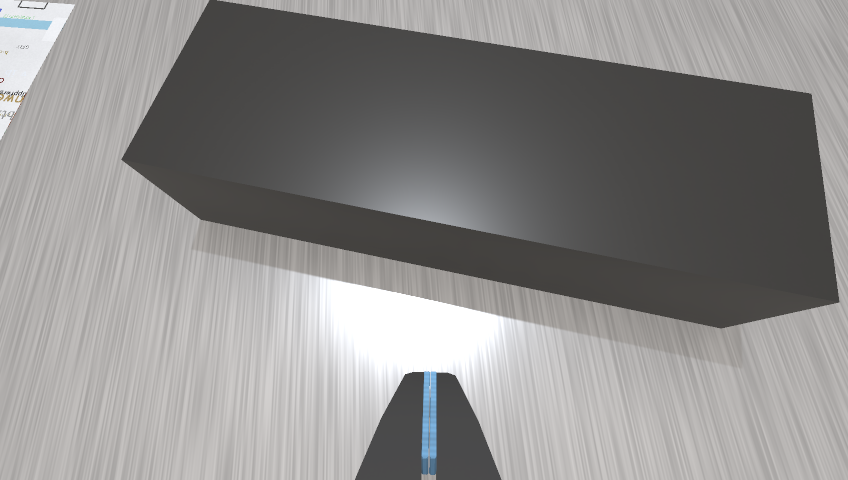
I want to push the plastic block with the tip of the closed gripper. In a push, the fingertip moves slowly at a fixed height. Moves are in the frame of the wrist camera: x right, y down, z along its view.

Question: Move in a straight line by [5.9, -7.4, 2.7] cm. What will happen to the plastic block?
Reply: It slides, and turns counterclockwise by about 30° (seen from above).

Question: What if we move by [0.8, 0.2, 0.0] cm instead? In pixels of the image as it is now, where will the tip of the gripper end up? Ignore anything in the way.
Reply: [456, 385]
